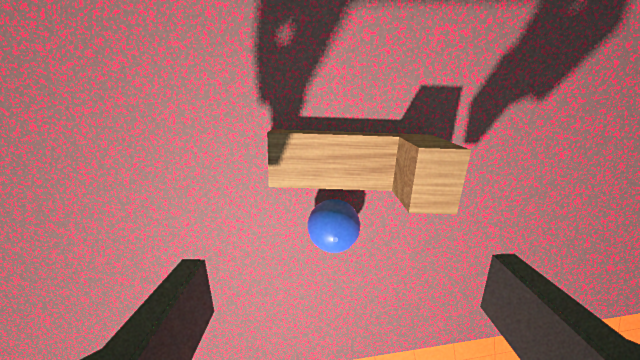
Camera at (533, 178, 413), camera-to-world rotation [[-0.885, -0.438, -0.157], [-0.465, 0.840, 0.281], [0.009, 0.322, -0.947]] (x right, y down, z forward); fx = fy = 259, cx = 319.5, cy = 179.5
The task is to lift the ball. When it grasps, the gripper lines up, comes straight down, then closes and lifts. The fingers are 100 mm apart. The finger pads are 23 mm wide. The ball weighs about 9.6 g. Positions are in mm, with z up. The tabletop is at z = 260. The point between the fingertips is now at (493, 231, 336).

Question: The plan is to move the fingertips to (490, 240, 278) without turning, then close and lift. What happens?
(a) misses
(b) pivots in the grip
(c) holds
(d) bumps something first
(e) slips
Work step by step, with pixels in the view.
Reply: Open fingertips: (247, 228) and (418, 225)
Their height above the table: 18 mm
Way in: clear.
The fingers overlap it by 13 mm from their tips.
Width at the pads: 30 mm
Once gripped, the pads press on it about 10° from head-on.
Weight: about 9.6 g
Center of mass: (333, 225), 1 mm horizontally from the middle of where it's gripped
The pads can hold that.
Answer: c

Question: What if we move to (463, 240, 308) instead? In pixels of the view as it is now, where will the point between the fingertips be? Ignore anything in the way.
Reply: (385, 279)

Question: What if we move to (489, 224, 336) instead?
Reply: (367, 273)

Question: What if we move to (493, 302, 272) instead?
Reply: (285, 294)

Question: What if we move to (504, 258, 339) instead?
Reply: (288, 329)
